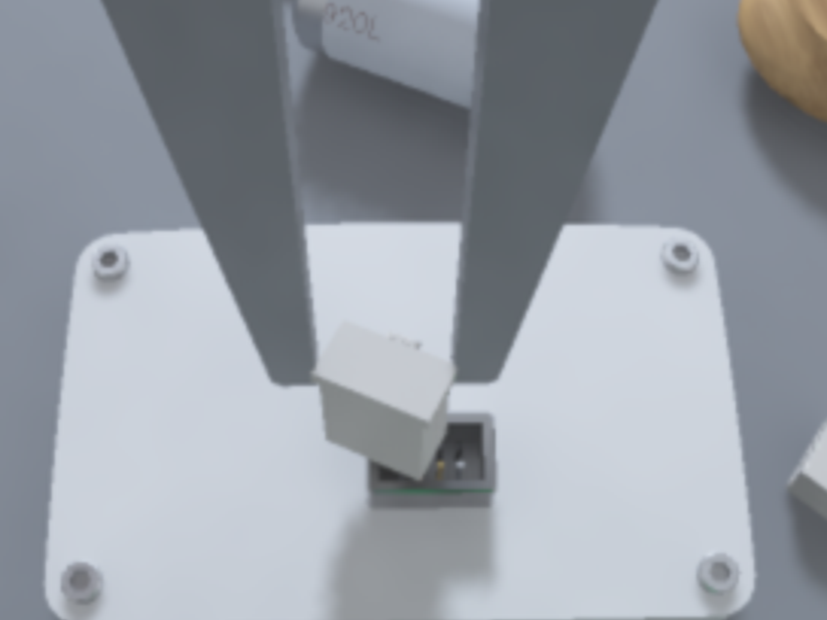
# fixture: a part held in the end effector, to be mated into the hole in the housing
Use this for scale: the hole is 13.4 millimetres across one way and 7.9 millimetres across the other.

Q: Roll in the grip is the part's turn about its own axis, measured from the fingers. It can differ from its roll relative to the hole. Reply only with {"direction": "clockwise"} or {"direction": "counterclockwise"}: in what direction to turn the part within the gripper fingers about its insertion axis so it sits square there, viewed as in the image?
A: {"direction": "counterclockwise"}

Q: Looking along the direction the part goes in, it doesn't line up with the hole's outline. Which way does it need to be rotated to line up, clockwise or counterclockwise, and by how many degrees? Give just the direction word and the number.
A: counterclockwise 26

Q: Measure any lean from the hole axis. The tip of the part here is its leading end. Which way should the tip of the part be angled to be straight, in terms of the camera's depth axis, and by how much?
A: Away from the camera, 7°

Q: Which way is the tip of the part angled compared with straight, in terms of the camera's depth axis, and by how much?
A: Toward the camera, 7°

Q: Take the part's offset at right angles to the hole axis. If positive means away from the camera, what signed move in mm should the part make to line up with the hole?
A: -1.0 mm

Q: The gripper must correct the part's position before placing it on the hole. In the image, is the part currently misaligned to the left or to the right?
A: To the left

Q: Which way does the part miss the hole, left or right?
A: left

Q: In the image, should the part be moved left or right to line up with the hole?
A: Right
